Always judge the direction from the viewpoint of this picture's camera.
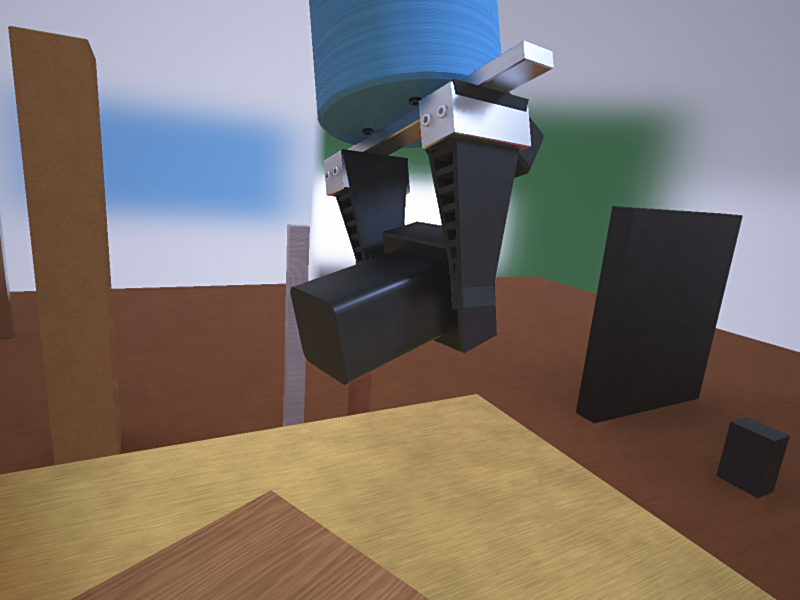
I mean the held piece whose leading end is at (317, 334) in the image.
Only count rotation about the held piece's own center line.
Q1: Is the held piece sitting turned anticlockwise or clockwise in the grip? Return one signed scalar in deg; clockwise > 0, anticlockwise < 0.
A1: 16.9
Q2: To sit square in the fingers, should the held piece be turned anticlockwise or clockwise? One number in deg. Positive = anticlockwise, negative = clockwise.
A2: 16.9
